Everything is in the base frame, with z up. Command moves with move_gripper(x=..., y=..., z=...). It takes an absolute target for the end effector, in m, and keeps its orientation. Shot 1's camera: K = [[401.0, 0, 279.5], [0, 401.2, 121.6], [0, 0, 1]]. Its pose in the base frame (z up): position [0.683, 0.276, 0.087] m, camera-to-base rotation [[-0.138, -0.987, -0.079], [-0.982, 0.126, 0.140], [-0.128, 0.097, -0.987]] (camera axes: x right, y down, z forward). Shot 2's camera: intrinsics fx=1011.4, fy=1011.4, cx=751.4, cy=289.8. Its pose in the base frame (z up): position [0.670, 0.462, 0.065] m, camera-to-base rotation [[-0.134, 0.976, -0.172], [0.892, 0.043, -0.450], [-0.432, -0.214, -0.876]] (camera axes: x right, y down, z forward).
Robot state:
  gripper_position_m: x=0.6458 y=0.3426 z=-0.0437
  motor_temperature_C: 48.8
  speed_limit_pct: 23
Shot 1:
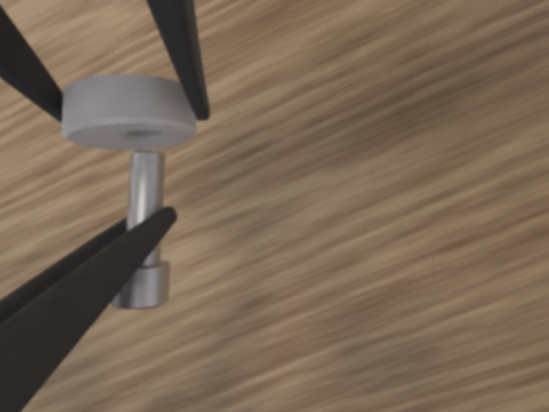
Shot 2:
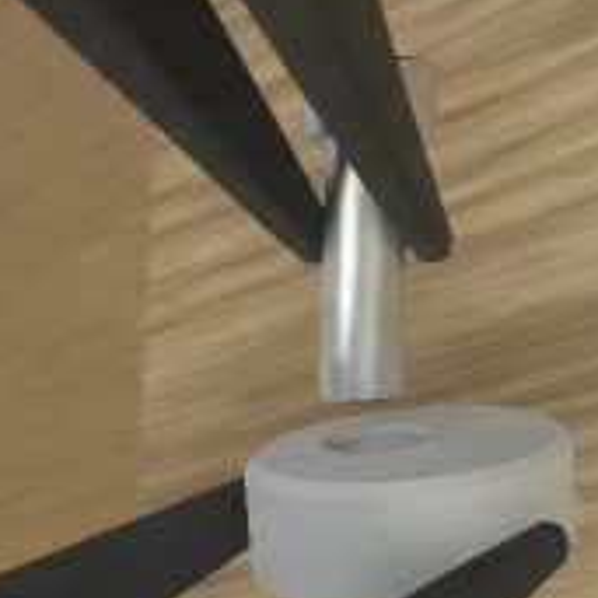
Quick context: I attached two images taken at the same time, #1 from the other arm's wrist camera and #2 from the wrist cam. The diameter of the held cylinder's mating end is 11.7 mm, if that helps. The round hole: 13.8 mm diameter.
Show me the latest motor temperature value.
48.8 C
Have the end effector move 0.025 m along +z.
move_gripper(x=0.6458, y=0.3426, z=-0.0187)
